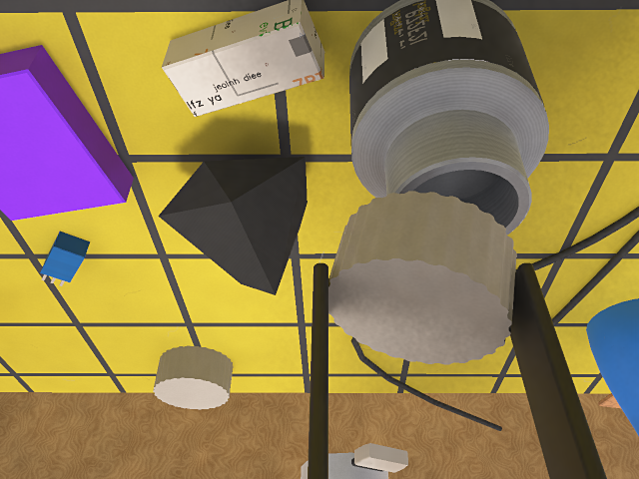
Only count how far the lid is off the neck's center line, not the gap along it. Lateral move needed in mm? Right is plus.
8.4 mm

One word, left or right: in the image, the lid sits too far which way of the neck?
left

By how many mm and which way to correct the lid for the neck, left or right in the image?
8.4 mm right

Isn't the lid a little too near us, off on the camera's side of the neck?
No

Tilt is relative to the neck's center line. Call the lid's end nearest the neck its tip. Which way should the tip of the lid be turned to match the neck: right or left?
Left

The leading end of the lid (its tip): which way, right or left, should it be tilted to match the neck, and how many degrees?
Left, 13.7°
